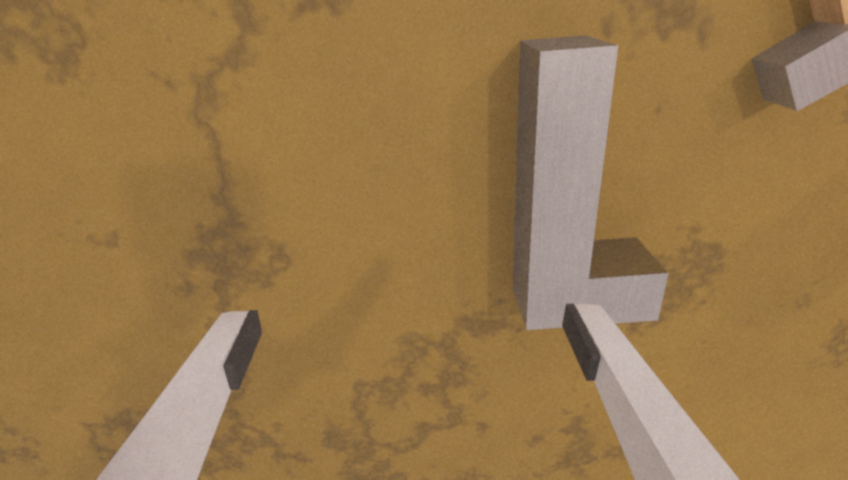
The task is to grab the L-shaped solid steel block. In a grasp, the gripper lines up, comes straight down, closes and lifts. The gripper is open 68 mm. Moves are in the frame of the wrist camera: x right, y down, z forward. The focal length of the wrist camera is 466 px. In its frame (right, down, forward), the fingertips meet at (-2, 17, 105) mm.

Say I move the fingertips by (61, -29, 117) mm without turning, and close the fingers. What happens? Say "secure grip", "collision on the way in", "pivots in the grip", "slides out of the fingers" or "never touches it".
secure grip

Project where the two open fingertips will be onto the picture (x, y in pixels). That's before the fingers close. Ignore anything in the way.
(475, 215) and (616, 213)

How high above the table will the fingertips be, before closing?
13 mm
